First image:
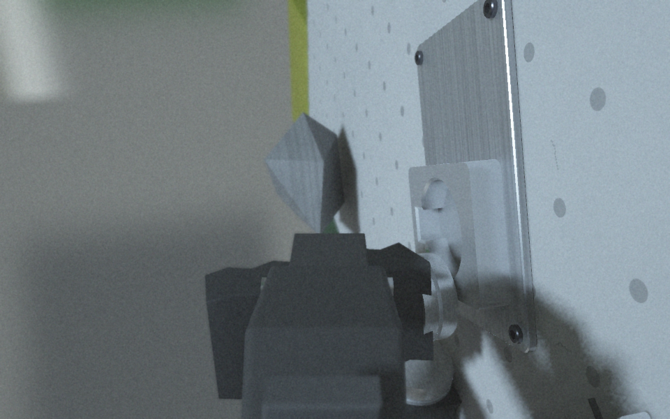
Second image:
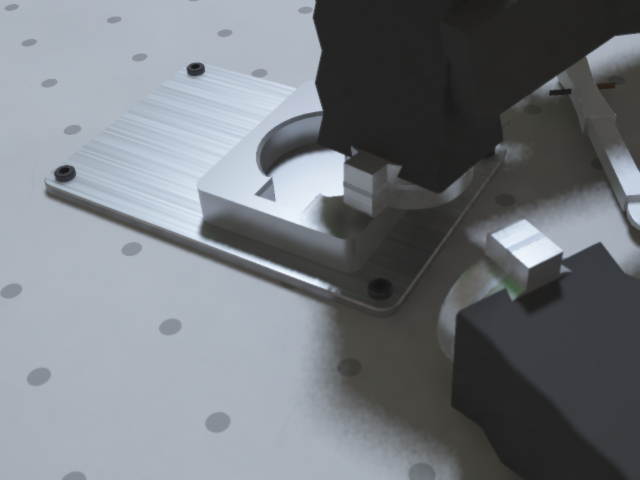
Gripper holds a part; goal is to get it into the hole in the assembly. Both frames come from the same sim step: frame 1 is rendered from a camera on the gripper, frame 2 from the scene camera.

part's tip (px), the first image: (438, 294)
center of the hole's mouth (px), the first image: (439, 229)
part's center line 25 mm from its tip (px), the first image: (372, 305)
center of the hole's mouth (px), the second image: (328, 150)
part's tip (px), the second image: (408, 173)
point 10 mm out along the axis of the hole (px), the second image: (325, 117)
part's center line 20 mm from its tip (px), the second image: (411, 99)
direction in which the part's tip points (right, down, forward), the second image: [0.03, 0.78, 0.63]
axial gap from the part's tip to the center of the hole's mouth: 1.7 mm
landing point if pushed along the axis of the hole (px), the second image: (408, 178)
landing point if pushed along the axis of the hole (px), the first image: (443, 293)
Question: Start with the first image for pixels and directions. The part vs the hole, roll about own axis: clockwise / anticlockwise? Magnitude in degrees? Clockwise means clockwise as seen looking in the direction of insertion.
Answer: 8 degrees clockwise
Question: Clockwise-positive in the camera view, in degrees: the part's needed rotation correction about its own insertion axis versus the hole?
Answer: -8°
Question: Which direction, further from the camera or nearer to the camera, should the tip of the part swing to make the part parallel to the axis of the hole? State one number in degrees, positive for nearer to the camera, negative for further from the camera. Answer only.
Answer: 3
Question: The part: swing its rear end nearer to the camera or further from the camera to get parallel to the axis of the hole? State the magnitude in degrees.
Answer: 3 degrees further
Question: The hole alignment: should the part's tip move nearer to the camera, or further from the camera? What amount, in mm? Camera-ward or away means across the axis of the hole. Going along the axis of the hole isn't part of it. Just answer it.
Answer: 6.0 mm nearer
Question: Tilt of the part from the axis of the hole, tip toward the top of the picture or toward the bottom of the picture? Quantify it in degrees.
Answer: 1 degree up
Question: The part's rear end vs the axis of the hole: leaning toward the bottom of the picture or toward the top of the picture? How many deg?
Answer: 1 degree down
